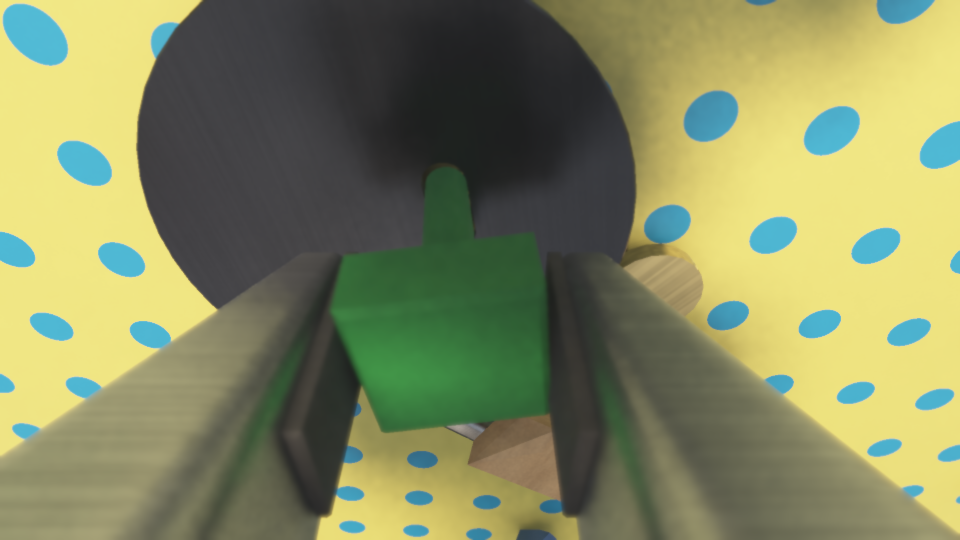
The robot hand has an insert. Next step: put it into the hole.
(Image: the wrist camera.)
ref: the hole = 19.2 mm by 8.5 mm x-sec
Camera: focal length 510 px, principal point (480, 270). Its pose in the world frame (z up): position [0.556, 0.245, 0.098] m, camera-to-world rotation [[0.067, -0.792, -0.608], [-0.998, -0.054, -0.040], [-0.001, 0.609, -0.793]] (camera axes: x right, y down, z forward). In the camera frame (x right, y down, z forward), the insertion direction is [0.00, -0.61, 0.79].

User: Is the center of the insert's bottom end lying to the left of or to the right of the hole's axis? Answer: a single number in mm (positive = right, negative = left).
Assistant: 0

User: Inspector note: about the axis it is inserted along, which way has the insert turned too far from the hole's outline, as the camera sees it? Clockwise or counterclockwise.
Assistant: clockwise

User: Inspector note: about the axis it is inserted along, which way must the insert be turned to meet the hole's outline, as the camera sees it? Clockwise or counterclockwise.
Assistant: counterclockwise

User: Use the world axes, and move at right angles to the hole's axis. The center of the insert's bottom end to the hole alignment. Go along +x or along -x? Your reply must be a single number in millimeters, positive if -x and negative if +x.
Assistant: 0

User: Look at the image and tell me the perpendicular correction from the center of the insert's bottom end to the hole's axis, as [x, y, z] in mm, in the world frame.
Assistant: [-0.1, 0.3, 0.0]

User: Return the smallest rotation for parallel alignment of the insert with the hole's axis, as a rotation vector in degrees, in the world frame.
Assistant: [-3, 2, 0]

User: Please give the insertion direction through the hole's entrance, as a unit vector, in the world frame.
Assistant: [0.00, 0.00, -1.00]

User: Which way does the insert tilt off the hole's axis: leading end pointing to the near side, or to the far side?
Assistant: near side

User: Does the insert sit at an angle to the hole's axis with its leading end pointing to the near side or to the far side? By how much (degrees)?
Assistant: near side, 1.7 deg

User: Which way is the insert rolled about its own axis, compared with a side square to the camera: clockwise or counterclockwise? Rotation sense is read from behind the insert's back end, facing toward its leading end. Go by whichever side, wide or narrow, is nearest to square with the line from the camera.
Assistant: counterclockwise

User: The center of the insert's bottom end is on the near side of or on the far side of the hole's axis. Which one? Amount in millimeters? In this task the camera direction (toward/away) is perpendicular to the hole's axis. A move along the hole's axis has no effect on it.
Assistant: 0 mm

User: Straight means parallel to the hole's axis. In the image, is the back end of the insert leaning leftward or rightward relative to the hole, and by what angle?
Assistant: Rightward, 3.4°

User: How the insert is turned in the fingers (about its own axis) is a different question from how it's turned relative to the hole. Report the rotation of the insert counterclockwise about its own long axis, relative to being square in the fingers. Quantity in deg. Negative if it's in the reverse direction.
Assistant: 6.5

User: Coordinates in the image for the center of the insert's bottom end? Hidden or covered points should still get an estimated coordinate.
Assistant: (450, 209)

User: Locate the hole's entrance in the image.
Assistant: (449, 208)

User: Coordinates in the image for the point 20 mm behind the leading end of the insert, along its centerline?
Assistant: (451, 276)

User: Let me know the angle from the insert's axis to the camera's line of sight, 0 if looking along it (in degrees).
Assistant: 32.8 deg

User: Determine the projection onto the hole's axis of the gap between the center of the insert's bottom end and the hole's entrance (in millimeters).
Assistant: 1 mm

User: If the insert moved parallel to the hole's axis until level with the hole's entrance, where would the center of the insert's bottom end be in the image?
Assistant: (450, 208)

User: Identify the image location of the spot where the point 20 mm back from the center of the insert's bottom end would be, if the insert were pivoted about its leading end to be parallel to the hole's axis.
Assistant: (444, 273)

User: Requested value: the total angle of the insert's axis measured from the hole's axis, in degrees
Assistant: 3.8 deg
